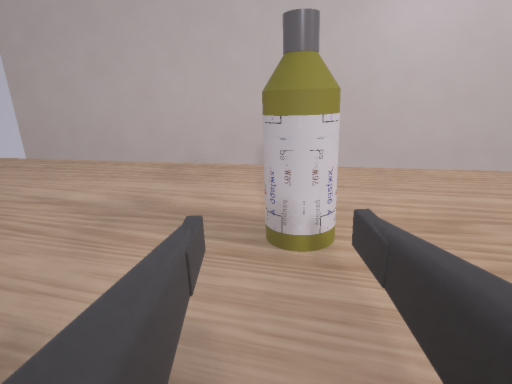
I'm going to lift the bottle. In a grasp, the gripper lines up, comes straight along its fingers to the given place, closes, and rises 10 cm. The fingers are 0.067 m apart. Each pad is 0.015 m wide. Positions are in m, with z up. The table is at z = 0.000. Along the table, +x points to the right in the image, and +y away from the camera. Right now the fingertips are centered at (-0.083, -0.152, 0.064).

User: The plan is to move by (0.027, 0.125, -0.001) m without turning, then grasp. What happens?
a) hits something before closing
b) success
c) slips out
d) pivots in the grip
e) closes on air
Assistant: b

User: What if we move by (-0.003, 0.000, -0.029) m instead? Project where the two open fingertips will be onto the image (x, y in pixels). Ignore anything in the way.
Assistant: (202, 289) and (342, 283)

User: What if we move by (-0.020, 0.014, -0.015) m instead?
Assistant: (171, 250) and (302, 244)

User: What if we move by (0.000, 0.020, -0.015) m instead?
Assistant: (213, 244) and (340, 239)
